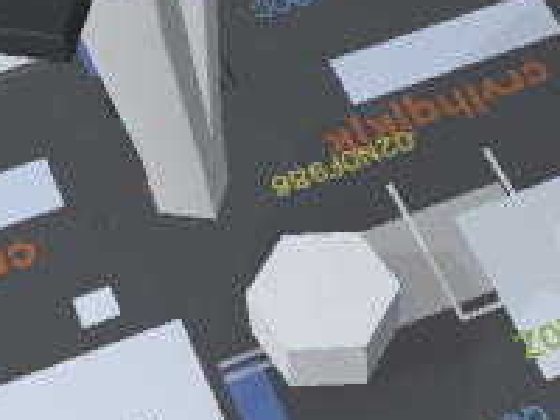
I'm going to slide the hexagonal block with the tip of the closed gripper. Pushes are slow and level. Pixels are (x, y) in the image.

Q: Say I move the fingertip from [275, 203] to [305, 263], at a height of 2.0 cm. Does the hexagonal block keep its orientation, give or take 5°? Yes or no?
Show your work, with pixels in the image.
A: In the image, it goes mostly down.
The center of mass is at [324, 309]. Projected to the push's height, it's at [324, 299].
The push's line passes through the center of mass.
Pushing down, through the center of mass, slides it with almost no turn.
Answer: Yes
